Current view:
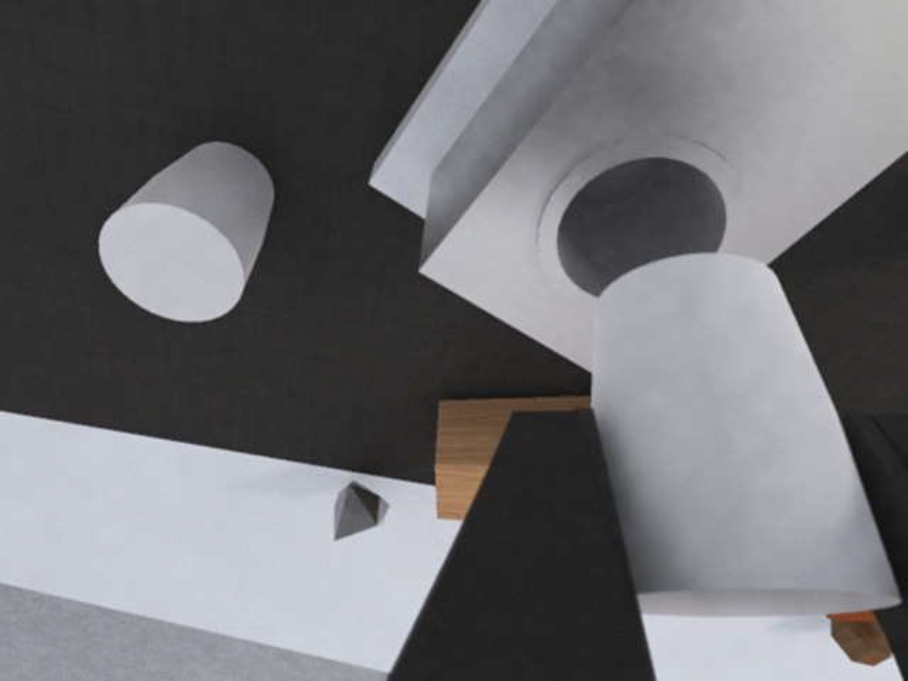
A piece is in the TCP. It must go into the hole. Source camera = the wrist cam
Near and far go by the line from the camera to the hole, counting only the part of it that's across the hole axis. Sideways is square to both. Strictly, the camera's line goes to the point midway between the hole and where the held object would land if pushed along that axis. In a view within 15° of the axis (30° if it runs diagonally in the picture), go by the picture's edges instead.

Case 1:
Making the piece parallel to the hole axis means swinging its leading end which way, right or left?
Left
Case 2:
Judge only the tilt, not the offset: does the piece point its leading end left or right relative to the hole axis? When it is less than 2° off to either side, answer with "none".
Right
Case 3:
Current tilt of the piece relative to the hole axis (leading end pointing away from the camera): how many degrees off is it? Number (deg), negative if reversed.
-19
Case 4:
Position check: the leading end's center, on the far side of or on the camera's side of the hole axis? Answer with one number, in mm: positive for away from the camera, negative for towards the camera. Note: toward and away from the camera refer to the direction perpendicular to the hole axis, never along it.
-3
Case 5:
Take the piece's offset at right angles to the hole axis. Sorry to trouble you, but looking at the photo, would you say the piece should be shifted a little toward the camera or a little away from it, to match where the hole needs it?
away
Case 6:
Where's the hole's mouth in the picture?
[640, 236]
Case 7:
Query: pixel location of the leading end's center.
[683, 304]
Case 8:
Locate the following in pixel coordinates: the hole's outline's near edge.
[611, 167]
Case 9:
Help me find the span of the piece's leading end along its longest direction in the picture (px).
185
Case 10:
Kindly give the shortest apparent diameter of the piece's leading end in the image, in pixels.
87
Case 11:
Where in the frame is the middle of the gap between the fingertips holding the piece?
[703, 445]
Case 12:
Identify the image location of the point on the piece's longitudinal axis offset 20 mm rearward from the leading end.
[710, 456]
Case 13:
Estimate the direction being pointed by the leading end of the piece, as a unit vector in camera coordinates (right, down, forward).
[0.02, -0.88, 0.48]
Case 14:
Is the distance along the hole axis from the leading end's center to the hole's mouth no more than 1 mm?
No
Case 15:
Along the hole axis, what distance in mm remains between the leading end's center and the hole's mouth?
23 mm
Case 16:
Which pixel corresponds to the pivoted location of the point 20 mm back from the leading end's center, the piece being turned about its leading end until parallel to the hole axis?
[733, 420]
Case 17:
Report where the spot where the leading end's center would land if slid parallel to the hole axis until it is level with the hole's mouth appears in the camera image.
[645, 216]
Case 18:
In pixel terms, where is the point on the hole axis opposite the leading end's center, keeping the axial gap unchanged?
[675, 326]
